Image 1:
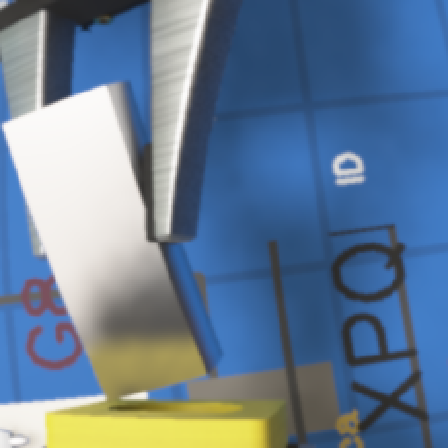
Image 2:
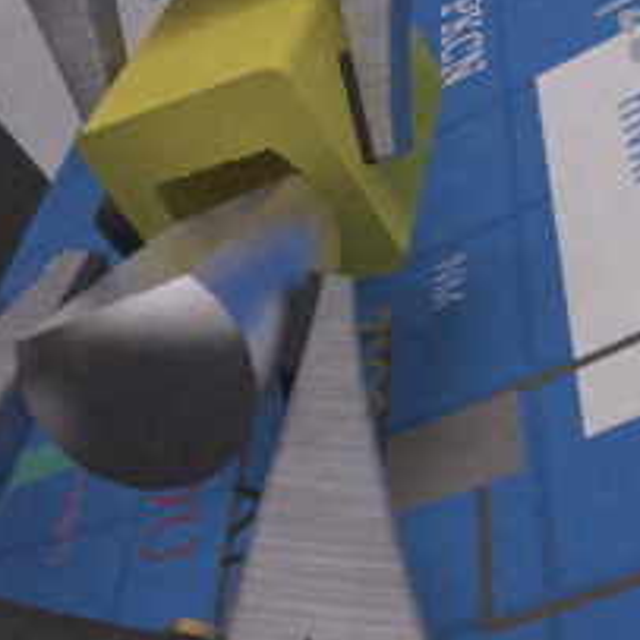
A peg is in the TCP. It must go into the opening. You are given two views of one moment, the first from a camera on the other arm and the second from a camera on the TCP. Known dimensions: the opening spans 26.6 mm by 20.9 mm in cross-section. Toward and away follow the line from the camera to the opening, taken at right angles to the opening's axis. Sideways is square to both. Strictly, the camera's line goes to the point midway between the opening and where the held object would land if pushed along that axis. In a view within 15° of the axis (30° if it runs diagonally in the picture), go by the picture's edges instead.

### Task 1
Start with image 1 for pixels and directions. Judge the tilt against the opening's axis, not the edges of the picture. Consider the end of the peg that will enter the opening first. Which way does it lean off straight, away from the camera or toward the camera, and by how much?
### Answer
Away from the camera, 20°
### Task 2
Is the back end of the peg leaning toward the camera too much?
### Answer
Yes
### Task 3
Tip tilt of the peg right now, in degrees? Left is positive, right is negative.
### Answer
-20°
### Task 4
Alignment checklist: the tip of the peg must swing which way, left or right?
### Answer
left
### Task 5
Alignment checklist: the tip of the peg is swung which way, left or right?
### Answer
right
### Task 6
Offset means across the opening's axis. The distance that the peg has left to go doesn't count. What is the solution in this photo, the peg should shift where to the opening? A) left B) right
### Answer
B
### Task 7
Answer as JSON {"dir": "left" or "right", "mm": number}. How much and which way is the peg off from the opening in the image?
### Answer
{"dir": "left", "mm": 3}
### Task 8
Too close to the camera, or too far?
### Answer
Too far.
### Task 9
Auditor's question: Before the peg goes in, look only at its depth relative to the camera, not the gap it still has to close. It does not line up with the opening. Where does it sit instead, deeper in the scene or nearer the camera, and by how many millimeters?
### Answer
Deeper in the scene, 4 mm
